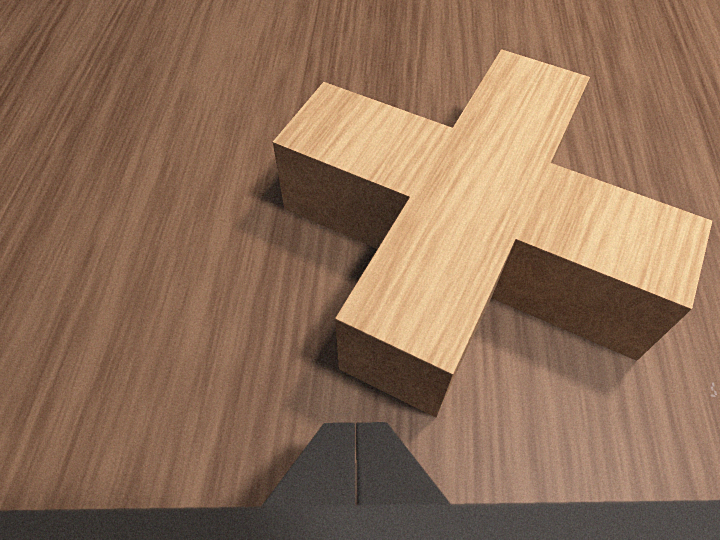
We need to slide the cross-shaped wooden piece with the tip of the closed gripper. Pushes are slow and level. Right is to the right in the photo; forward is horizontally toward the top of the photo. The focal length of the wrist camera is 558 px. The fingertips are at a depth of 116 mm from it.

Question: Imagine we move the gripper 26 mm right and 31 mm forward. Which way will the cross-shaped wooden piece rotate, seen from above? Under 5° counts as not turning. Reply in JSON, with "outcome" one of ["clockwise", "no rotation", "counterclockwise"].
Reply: {"outcome": "counterclockwise"}
